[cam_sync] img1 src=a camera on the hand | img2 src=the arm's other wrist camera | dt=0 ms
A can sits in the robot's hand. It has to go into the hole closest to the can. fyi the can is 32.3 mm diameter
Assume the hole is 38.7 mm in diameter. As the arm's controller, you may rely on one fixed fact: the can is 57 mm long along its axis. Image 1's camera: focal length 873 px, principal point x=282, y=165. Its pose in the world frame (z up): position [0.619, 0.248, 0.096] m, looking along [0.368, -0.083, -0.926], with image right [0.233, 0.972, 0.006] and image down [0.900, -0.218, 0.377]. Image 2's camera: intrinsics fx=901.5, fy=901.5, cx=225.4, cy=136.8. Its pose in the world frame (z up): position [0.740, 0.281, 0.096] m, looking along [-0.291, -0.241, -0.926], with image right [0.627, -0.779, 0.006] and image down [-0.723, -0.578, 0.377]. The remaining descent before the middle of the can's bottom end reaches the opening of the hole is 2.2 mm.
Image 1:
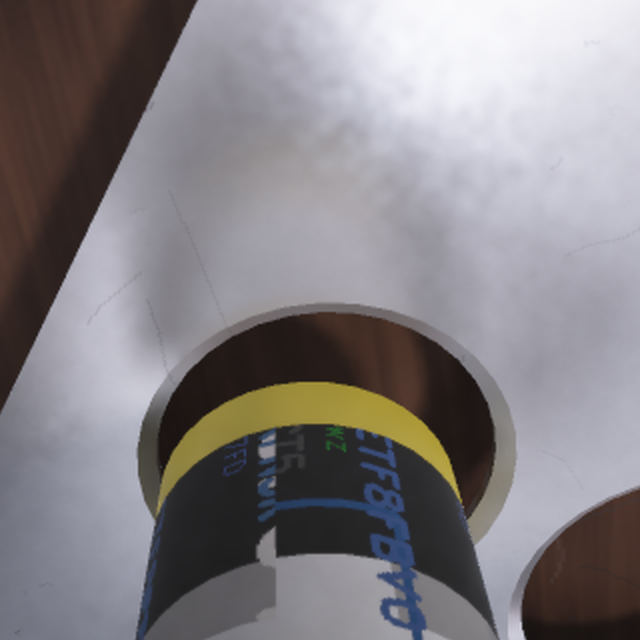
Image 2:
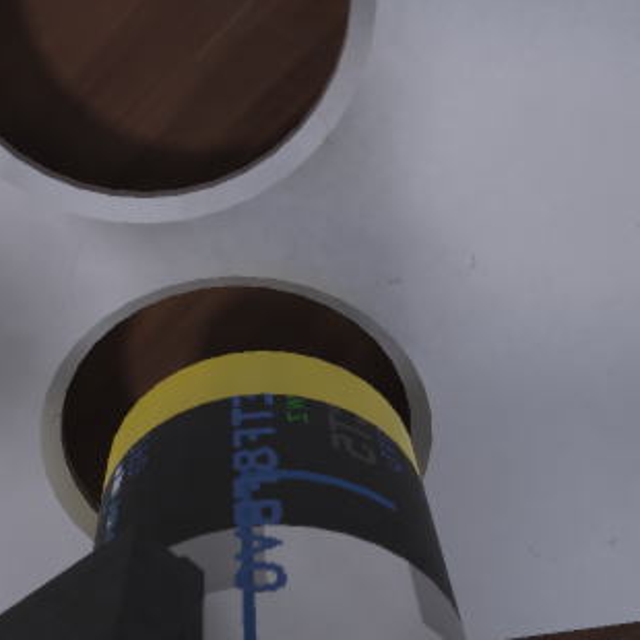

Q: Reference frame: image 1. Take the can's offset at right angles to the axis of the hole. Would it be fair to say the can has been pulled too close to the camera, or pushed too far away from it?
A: pushed
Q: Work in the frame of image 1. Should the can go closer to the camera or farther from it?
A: Closer
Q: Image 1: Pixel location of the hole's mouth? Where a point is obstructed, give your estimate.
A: x=326, y=466
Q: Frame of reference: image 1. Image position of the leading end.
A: x=307, y=491
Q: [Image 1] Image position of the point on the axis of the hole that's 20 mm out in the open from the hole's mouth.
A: x=338, y=619
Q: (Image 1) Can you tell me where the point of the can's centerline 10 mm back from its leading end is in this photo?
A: x=311, y=563
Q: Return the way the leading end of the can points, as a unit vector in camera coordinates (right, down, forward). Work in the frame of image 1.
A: [-0.01, -0.38, 0.93]
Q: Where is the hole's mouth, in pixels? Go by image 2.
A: x=236, y=445
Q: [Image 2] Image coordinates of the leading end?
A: x=260, y=466
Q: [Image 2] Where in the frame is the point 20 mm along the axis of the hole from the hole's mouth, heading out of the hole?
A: x=239, y=602
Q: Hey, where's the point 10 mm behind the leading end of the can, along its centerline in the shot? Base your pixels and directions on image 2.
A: x=264, y=539
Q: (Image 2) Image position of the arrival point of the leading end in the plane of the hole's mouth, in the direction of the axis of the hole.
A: x=259, y=451
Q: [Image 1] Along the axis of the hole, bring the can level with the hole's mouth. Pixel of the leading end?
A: x=306, y=477
